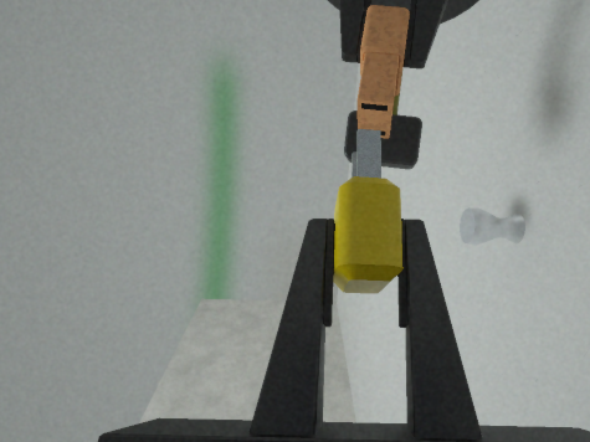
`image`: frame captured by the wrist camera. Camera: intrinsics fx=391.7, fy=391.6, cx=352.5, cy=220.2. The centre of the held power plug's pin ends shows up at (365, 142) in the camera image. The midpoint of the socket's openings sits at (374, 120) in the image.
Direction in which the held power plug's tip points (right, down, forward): [0.02, -0.94, 0.34]
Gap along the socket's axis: 8 mm
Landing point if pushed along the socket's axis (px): (369, 118)
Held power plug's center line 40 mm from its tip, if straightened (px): (344, 278)
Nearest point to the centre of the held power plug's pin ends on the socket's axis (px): (370, 144)
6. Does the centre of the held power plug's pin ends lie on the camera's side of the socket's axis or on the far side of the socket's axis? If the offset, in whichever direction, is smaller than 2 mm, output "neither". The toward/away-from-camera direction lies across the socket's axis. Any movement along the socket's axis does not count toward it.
neither
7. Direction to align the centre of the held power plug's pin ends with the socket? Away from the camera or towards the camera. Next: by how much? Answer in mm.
Away, 1 mm
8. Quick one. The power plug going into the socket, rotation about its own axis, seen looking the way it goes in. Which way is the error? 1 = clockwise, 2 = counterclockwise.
1
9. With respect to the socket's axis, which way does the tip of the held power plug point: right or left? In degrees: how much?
Left, 7°
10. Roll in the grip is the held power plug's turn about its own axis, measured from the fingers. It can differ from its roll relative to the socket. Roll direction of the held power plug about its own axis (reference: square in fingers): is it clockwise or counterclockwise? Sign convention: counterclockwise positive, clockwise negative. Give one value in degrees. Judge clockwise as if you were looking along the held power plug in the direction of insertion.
-8
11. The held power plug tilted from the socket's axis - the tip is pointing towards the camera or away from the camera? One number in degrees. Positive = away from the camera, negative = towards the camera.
0
